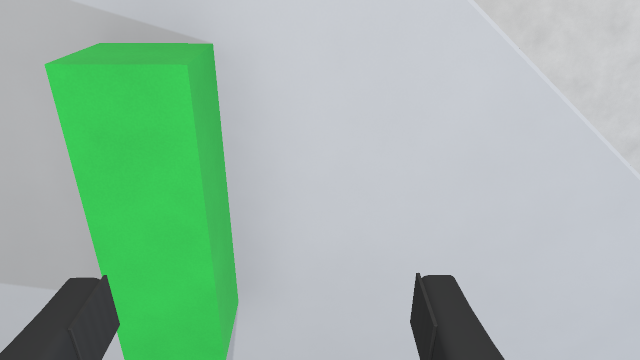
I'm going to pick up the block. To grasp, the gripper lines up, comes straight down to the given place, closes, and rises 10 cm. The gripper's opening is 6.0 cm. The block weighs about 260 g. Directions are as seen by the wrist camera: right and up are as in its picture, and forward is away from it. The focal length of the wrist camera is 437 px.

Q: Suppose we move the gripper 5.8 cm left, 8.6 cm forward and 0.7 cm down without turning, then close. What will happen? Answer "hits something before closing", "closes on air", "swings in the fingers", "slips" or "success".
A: closes on air
